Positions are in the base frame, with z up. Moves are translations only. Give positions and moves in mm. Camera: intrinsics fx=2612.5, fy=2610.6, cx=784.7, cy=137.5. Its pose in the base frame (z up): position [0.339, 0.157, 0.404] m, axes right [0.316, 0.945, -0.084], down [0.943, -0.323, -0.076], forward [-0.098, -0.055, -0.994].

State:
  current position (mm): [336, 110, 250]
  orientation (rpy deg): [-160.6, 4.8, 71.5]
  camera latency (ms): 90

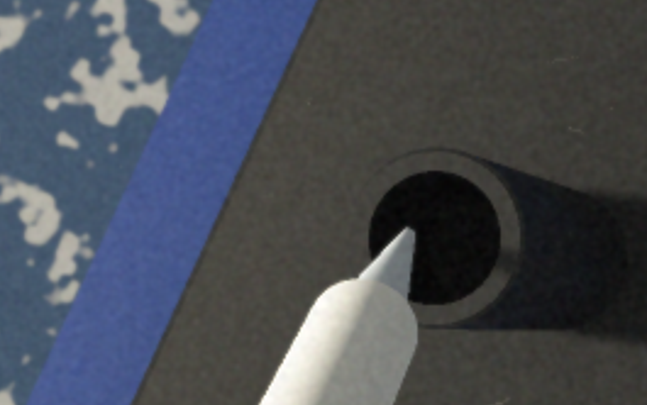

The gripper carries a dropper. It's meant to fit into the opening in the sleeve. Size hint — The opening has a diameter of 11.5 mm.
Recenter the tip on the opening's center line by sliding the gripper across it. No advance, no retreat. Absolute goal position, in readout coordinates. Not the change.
[337, 111, 250]
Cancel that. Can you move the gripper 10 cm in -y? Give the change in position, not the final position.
[0, -100, 0]
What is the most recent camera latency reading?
90 ms
